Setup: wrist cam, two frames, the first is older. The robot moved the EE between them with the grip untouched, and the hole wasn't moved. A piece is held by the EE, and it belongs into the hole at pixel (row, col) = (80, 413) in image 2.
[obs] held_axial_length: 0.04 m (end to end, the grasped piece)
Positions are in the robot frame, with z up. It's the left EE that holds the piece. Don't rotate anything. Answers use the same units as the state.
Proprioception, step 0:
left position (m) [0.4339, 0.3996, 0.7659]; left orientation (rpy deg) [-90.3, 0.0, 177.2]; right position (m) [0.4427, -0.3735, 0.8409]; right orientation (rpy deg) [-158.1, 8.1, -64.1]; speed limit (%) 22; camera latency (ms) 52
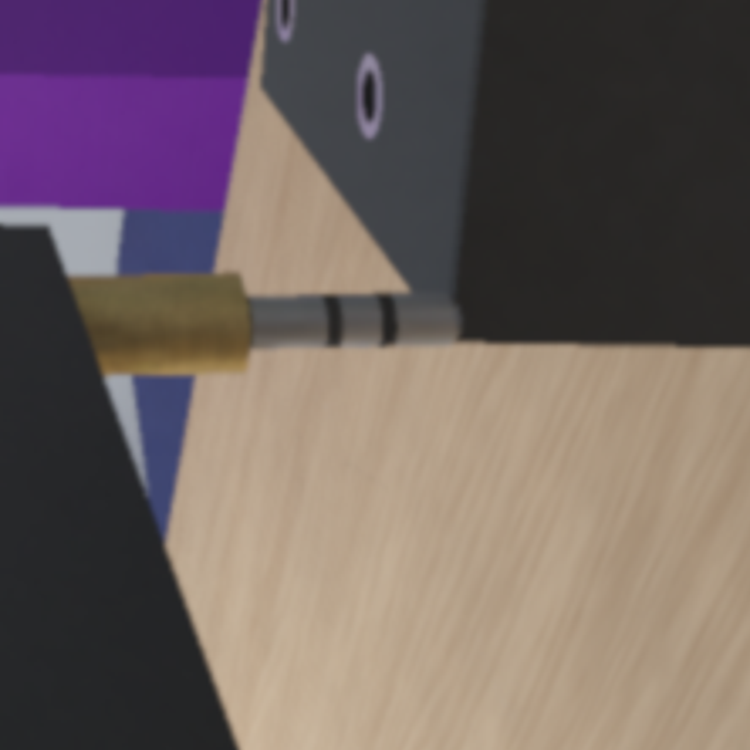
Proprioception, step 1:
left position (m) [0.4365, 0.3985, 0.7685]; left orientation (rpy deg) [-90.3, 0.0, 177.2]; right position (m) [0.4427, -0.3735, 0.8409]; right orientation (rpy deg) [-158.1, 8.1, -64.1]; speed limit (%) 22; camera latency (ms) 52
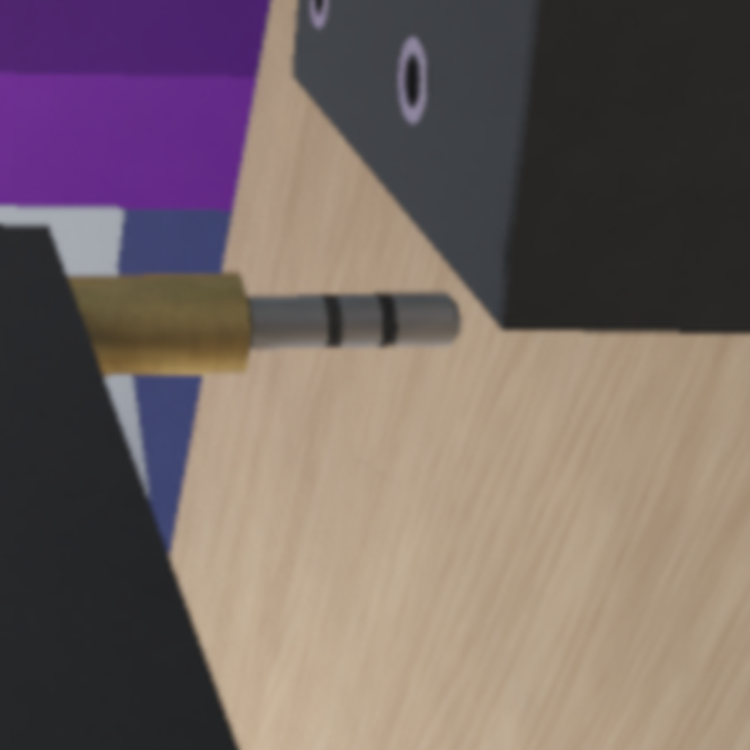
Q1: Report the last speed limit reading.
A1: 22%
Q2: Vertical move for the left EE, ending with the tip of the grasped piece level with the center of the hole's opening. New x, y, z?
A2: [0.4365, 0.3985, 0.7657]
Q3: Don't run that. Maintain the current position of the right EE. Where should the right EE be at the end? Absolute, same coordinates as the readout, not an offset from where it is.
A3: [0.4427, -0.3735, 0.8409]
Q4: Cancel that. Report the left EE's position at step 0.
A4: [0.4339, 0.3996, 0.7659]
